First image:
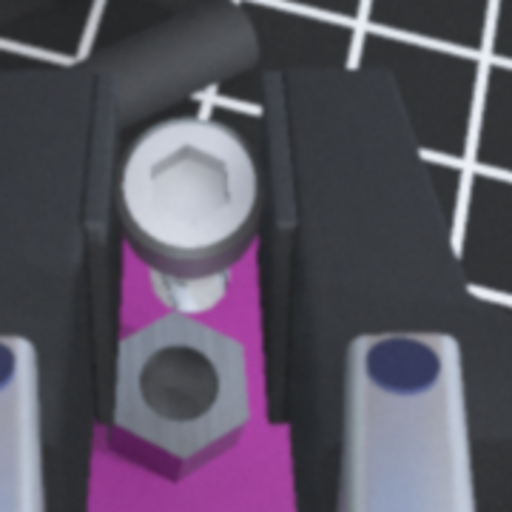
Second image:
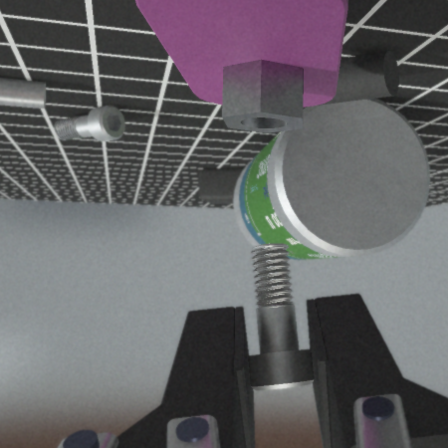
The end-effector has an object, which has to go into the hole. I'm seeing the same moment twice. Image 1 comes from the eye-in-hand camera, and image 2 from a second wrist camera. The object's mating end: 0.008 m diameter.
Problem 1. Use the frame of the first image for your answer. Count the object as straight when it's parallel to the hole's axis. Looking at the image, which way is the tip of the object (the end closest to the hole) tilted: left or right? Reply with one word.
right

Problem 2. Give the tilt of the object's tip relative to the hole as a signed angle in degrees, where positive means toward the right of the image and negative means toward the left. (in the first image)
+4°

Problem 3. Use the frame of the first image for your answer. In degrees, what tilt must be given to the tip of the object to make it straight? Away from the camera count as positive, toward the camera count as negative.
-10°

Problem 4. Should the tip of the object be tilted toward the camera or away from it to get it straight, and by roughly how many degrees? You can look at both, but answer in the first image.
Toward the camera, 10°

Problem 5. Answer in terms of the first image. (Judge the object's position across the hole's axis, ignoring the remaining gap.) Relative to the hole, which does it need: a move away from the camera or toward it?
toward

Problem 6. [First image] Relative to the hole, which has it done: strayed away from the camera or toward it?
away

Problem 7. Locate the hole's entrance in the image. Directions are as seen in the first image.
(179, 382)

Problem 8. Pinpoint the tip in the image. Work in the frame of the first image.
(190, 275)

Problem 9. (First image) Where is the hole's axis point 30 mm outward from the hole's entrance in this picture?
(212, 278)

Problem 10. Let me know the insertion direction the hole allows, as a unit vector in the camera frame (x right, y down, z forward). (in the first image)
[-0.11, 0.47, 0.88]

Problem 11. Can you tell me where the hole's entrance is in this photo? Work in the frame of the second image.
(263, 123)

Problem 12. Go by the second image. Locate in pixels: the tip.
(269, 247)

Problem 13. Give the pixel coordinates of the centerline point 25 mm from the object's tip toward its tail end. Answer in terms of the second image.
(281, 373)

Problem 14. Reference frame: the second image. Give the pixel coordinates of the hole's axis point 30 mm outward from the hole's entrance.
(260, 273)

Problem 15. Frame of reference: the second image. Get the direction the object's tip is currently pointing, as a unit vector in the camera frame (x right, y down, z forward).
[-0.11, -0.97, 0.20]

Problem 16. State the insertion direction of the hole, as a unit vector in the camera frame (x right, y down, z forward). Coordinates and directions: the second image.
[0.02, -1.00, 0.07]

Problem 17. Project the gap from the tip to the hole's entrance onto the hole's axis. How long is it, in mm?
25 mm

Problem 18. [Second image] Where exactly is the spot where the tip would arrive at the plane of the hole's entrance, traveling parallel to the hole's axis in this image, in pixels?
(271, 126)

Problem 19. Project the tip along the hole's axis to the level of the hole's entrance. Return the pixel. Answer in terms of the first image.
(165, 361)
